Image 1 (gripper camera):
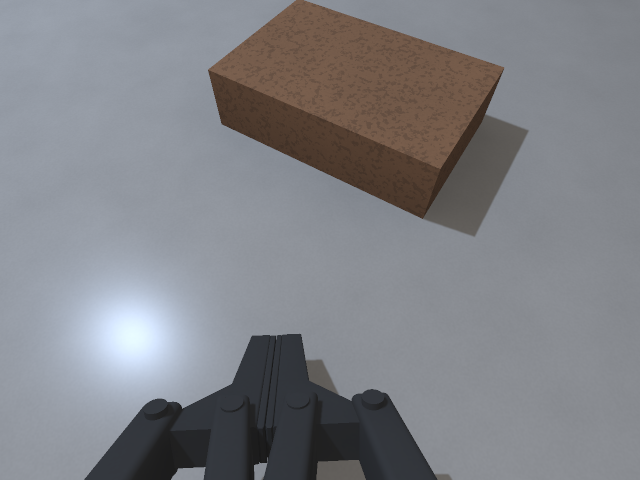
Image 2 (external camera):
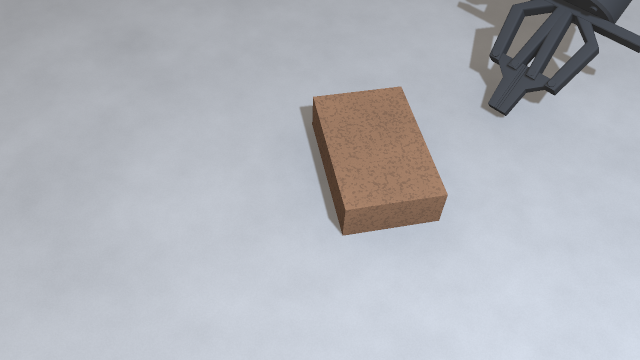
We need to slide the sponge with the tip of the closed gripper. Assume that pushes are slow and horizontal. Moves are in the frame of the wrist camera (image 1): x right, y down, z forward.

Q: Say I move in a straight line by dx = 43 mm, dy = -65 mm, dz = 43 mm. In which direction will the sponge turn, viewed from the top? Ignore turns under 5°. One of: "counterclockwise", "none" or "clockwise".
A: counterclockwise

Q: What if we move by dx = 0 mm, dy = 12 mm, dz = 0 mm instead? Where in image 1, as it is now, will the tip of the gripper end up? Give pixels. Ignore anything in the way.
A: [277, 391]

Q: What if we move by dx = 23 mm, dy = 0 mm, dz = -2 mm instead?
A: [360, 351]

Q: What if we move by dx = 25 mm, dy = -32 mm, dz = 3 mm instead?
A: [365, 234]

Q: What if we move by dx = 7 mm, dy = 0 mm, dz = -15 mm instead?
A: [300, 365]

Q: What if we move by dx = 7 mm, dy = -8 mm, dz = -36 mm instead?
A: [295, 355]
